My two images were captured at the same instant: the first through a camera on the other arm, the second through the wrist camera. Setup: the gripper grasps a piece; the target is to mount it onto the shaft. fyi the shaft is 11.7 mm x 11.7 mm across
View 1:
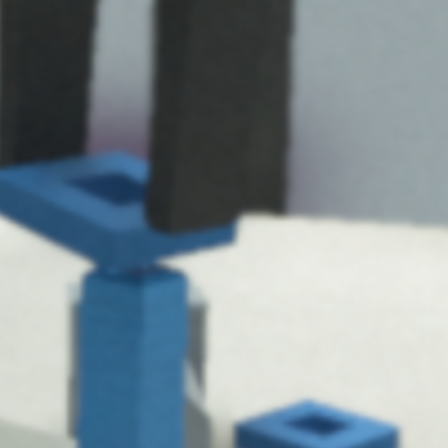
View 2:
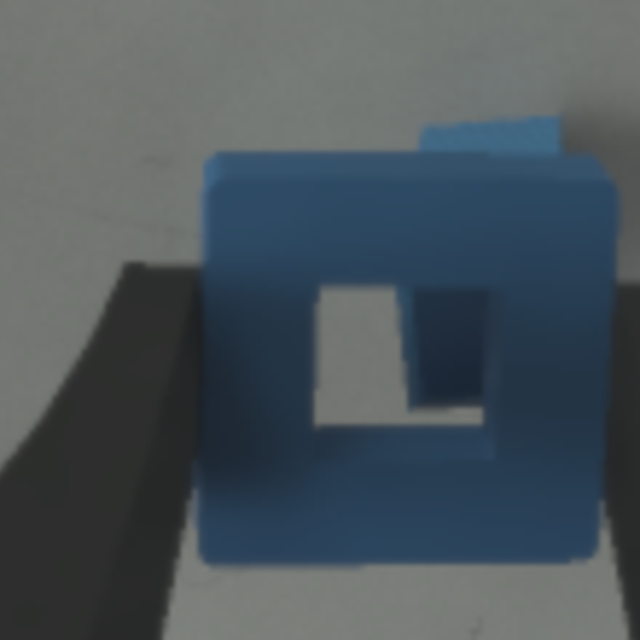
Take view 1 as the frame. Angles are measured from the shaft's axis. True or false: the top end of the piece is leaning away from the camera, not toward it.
False

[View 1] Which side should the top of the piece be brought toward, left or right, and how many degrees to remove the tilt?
Left, 6°

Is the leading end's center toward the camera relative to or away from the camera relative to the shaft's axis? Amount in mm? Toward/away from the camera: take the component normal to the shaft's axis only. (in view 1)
Away, 4 mm

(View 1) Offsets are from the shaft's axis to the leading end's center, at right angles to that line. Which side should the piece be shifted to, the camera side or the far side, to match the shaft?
The camera side, 4 mm.

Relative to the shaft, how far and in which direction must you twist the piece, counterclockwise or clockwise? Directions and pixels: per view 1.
Twist it 8° counterclockwise.

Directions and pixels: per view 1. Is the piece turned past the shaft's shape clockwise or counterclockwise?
clockwise

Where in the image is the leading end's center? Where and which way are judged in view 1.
(112, 228)

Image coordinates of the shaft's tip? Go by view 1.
(135, 266)

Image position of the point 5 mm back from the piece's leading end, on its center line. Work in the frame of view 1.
(117, 197)

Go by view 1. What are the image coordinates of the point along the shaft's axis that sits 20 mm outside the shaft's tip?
(138, 133)

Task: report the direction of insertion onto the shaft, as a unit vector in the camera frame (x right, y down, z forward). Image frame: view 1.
[-0.01, 0.95, 0.31]

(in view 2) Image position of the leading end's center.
(397, 341)

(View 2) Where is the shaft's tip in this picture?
(480, 333)

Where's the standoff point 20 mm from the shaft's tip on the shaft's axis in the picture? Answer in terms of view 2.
(468, 433)

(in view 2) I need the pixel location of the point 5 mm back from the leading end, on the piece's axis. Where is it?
(405, 367)

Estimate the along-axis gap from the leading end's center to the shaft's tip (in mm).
5 mm

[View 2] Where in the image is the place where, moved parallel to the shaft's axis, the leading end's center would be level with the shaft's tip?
(402, 319)

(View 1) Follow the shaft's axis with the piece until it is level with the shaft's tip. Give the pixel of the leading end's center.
(112, 260)

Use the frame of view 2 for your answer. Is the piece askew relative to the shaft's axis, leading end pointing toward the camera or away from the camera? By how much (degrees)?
0 deg
